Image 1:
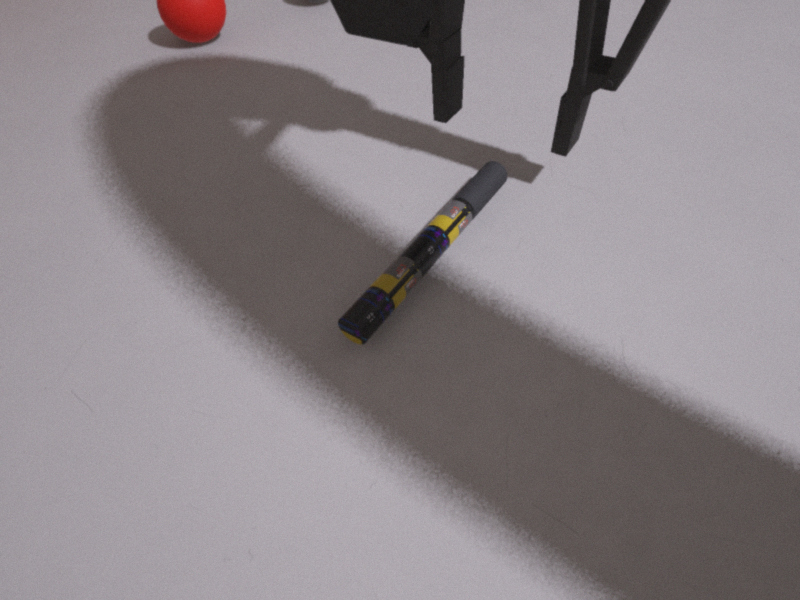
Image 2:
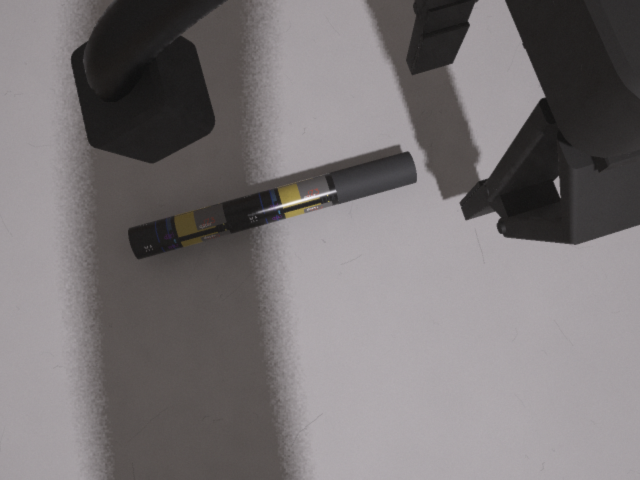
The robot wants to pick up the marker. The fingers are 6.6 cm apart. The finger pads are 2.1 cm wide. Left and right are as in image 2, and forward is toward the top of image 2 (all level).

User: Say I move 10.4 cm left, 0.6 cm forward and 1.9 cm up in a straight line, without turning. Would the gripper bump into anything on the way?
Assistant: No.
